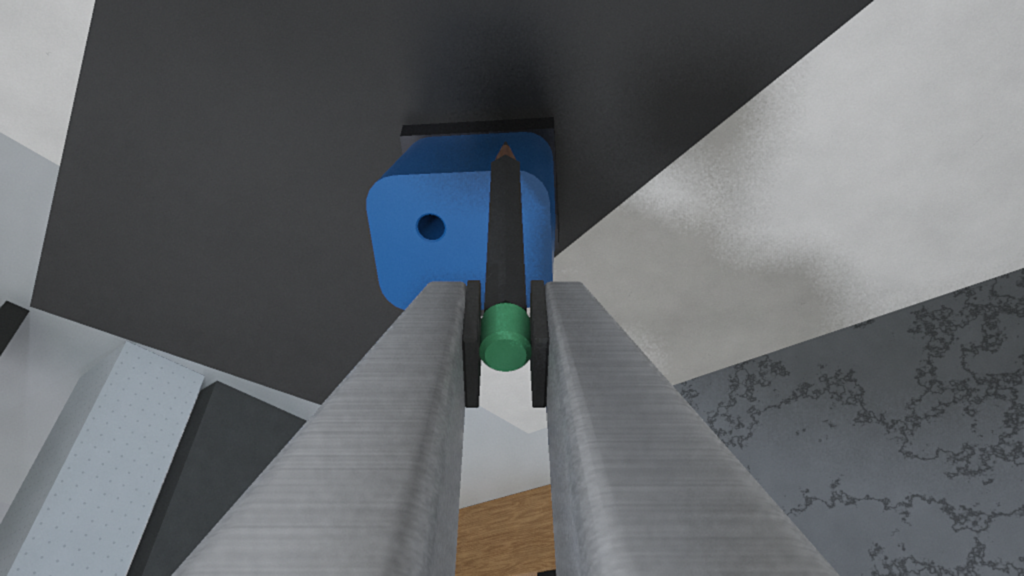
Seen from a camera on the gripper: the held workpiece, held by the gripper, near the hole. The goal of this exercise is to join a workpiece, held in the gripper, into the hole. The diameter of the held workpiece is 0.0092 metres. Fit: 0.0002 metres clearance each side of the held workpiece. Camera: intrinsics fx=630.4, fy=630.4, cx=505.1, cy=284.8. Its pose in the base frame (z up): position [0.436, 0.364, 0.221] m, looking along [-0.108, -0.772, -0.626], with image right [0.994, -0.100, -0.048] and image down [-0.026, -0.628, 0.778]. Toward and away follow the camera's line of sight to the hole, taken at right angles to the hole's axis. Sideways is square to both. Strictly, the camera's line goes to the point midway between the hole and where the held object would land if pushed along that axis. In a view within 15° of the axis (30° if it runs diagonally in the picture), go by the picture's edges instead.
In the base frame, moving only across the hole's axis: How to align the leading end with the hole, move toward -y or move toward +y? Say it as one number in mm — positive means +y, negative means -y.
-27.2
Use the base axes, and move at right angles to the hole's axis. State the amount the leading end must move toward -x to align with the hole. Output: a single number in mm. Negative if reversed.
29.0
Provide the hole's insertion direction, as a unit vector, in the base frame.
[0.00, -0.43, -0.90]
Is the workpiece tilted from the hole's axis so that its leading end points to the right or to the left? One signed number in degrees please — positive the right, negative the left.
-8
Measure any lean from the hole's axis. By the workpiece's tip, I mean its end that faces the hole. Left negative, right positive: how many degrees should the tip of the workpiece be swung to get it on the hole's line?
8°
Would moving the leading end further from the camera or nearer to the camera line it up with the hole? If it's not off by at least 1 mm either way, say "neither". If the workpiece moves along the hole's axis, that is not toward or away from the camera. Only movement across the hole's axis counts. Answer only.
Further
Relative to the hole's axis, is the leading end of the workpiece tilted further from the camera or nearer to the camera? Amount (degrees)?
Nearer, 5°
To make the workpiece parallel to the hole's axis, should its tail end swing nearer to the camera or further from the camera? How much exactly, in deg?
Nearer, 5°
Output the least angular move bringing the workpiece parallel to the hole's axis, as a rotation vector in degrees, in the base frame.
[-8, -4, 2]
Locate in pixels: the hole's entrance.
(430, 227)
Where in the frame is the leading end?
(505, 143)
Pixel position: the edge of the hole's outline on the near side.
(436, 216)
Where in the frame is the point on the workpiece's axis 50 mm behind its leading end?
(505, 217)
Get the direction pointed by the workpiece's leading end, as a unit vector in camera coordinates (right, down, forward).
[0.00, -0.55, 0.84]
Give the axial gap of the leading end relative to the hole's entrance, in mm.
9.4 mm
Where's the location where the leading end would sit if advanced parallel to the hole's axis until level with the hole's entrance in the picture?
(508, 136)
